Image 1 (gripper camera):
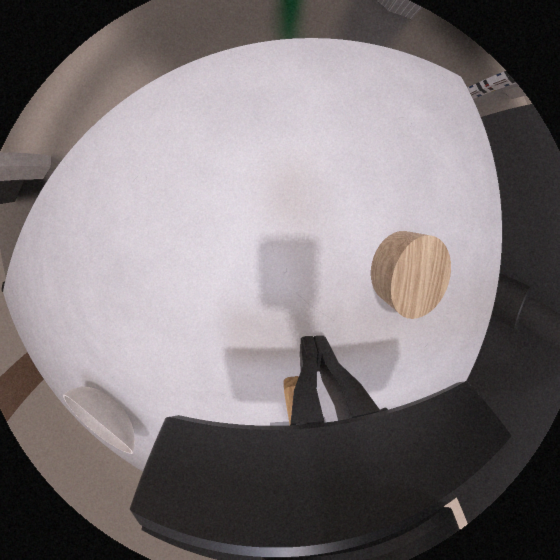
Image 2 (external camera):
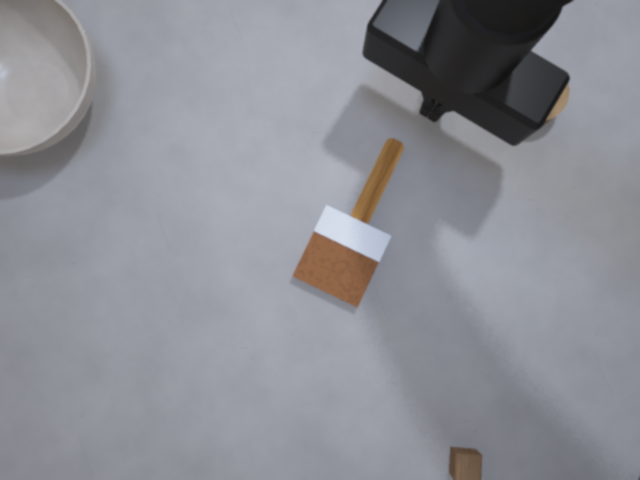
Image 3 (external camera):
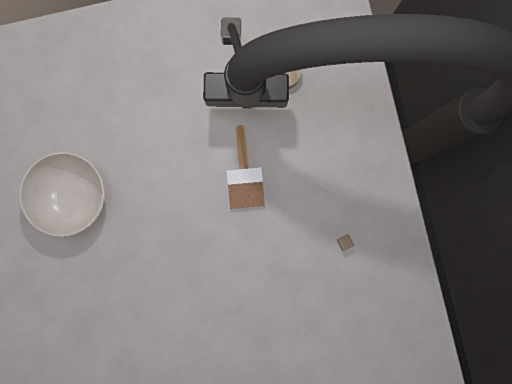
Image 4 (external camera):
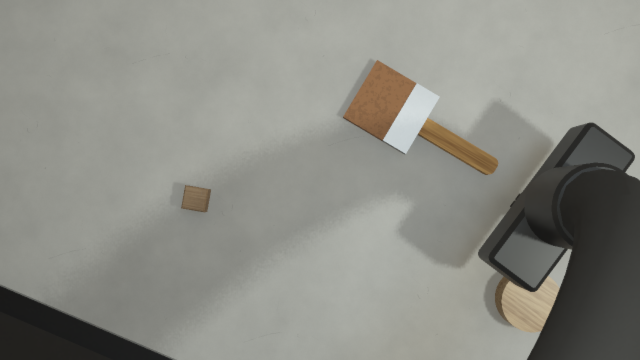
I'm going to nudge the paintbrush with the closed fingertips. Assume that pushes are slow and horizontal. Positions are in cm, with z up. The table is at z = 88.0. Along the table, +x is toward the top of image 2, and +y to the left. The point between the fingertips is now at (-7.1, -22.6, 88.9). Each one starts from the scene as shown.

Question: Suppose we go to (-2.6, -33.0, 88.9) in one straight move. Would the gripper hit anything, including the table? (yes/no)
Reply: yes

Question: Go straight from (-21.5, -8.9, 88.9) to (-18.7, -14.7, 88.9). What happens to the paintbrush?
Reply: It slides, and turns counterclockwise by about 10° (seen from above).

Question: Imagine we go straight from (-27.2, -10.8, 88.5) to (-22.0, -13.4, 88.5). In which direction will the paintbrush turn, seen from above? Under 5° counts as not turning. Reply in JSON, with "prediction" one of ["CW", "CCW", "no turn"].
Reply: {"prediction": "no turn"}
